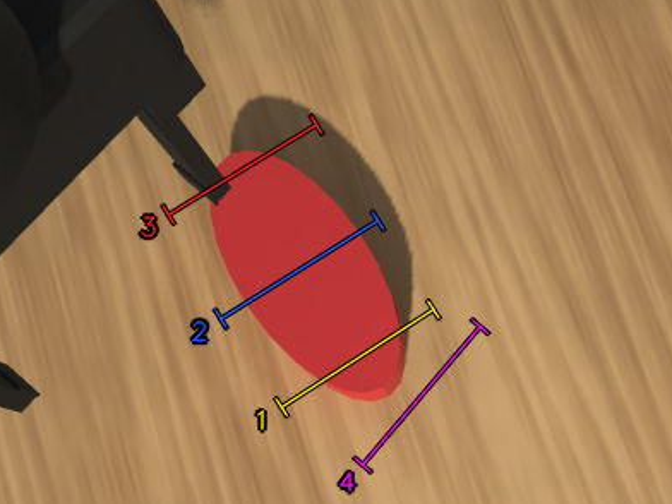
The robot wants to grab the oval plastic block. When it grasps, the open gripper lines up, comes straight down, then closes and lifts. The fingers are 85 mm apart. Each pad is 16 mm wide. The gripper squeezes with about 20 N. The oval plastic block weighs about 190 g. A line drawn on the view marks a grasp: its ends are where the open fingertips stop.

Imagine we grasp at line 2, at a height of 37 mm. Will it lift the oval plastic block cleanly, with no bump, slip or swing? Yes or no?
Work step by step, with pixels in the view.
Open fingertips: (220, 318) and (377, 220)
Way in: clear.
Between the pads: nothing. They close 4 mm short of it.
Answer: No
